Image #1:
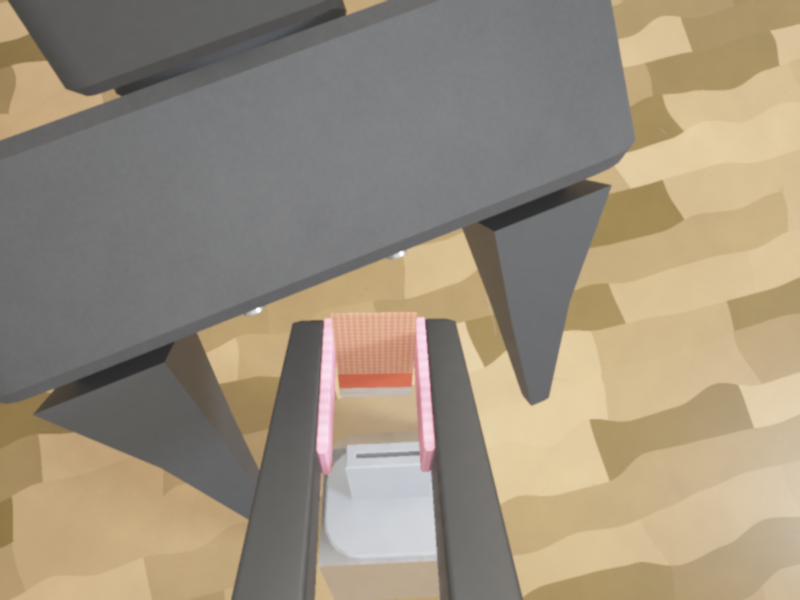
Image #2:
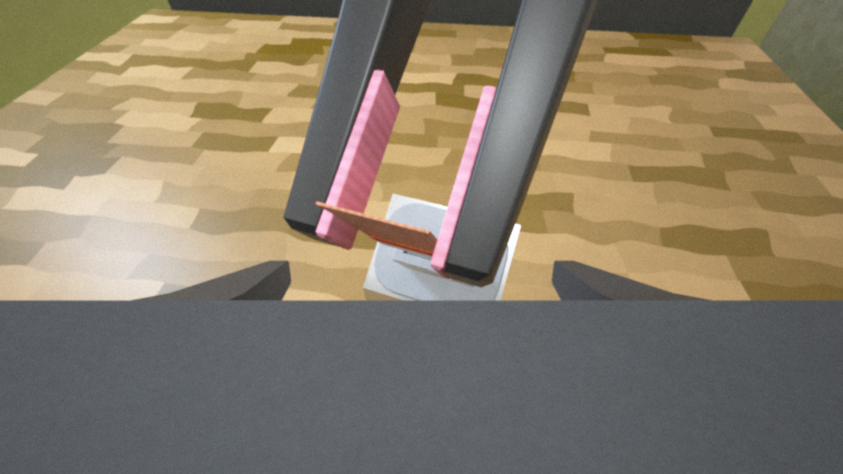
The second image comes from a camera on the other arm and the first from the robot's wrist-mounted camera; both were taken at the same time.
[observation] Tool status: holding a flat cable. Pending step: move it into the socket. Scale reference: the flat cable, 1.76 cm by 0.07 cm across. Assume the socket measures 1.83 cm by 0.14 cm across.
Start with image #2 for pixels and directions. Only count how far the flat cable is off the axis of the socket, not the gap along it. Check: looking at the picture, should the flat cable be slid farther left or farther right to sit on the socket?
Farther left
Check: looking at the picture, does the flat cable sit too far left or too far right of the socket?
Too far right
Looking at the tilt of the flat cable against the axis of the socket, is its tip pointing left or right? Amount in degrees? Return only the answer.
3° right
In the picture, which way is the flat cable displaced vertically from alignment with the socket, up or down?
Down
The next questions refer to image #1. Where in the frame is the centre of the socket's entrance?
(388, 453)
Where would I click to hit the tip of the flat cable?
(375, 395)
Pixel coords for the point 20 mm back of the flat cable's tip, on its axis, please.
(374, 347)
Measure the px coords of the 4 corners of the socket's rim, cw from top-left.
(356, 453), (419, 450), (420, 454), (355, 457)
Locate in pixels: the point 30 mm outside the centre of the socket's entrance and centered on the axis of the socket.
(383, 399)
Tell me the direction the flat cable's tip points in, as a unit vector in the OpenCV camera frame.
[-0.02, 0.65, 0.76]
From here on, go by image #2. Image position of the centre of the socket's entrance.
(433, 258)
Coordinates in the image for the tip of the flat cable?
(419, 253)
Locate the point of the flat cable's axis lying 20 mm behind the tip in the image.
(394, 234)
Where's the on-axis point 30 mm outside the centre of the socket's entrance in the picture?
(413, 240)
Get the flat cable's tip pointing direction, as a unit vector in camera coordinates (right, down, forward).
[0.22, 0.20, 0.96]
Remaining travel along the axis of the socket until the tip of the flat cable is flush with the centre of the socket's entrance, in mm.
28.6 mm
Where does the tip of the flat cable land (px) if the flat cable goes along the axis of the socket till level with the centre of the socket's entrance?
(437, 267)
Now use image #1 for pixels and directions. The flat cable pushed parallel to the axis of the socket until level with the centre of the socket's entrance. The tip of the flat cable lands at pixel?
(381, 447)
